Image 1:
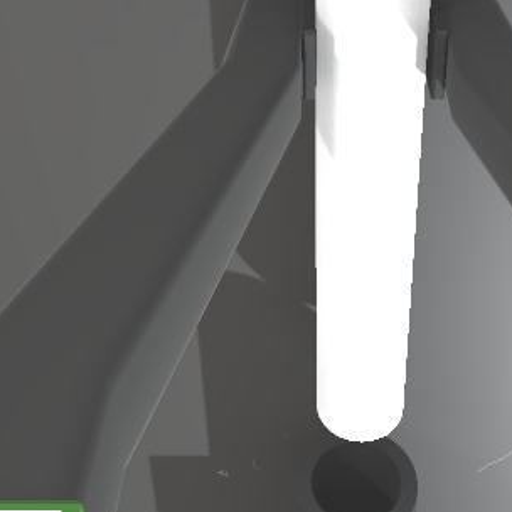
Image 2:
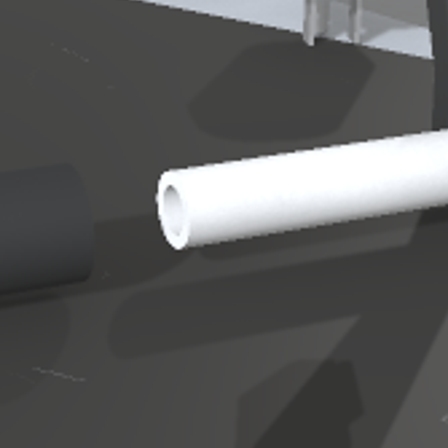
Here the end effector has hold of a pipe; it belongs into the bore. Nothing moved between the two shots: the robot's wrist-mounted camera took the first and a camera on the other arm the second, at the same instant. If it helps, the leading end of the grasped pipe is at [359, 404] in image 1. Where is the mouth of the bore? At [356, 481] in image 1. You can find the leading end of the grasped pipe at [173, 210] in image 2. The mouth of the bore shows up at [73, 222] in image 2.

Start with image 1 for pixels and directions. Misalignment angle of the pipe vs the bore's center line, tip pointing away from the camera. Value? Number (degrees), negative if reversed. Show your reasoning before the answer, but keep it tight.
If it were straight, the pipe would be seen about 39° from end-on
It's seen about 39° from end-on
Its rear end leans 39 - 39 = 0°
Answer: 0
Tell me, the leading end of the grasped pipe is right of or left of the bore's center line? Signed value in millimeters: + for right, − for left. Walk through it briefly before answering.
Tip at [359, 404], bore at [356, 481]
Gap along the axis ≈ 19.2 mm
Pushed straight in, it lands at [357, 478]
Its miss has a component of 1.0 px right
Scale that way ≈ 5.75 px/mm
Offset = 1.0 / 5.75 = 0.2 mm
Answer: 0.2
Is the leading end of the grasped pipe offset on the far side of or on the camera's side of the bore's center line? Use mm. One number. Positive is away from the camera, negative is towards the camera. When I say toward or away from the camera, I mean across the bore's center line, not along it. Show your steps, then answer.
Image 1: tip at [359, 404], bore at [356, 481]
Image 2: tip at [173, 210], bore at [73, 222]
Let g be the gap along the axis, d the offset away from image 1's camera, and s the offset to the right in image 1
s ≈ 0.2 mm
In image 1 it looks 11.5 mm out along the axis: 0.57 g + 0.82 d = 11.5
In image 2 it looks 18.2 mm out along the axis: 0.95 g - 0.11 d + 0.3 s = 18.2
Solving: g = 19.2 mm, d = 0.7 mm
Answer: 0.7
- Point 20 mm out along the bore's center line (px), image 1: [358, 403]
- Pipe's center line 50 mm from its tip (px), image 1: [367, 156]
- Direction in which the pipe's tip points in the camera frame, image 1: [0.00, 0.87, 0.49]
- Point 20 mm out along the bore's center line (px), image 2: [176, 206]
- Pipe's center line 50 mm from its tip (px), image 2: [413, 172]
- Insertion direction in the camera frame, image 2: [-0.94, 0.16, -0.30]
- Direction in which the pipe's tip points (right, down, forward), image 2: [-0.94, 0.16, -0.30]
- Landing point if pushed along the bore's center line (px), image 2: [73, 225]
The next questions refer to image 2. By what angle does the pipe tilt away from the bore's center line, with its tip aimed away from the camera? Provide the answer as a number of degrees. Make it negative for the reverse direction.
0
